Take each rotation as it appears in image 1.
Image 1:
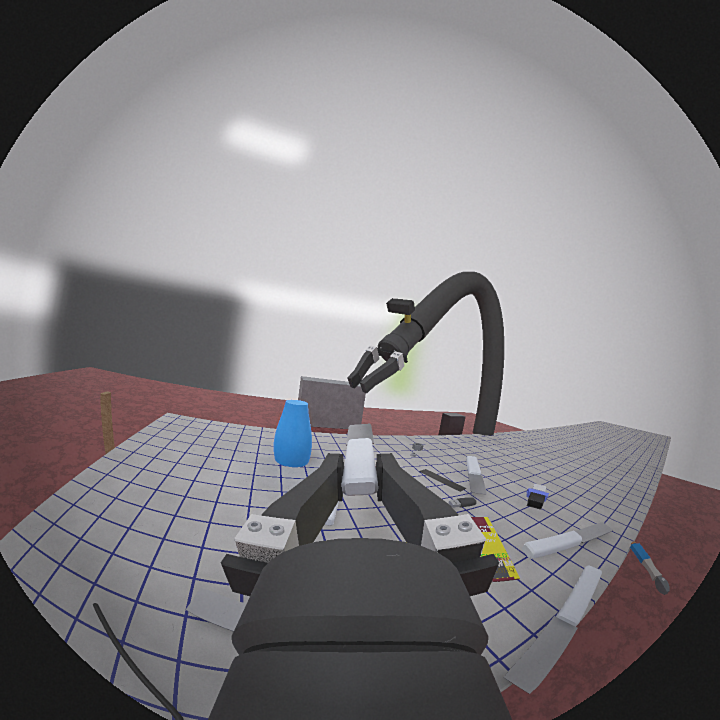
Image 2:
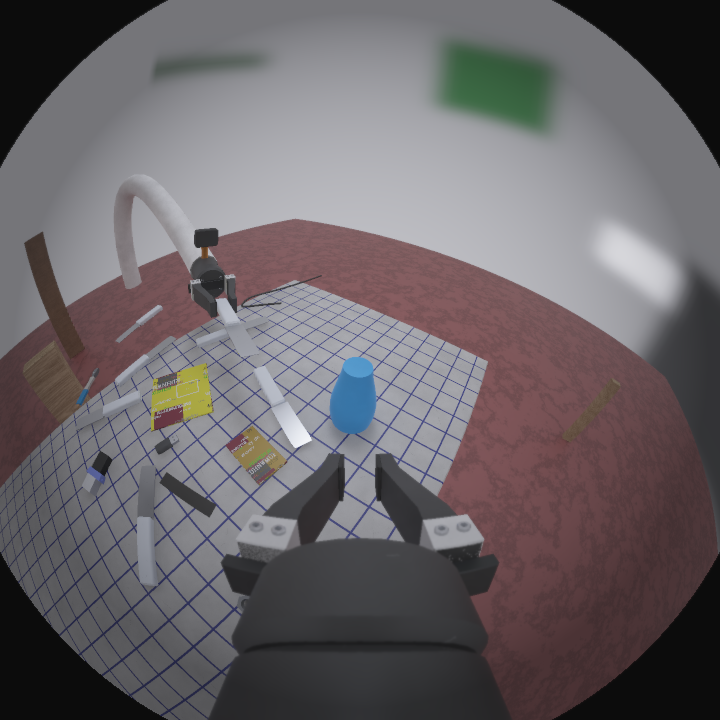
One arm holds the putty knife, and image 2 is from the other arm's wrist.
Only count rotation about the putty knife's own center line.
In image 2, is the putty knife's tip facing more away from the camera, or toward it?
Toward
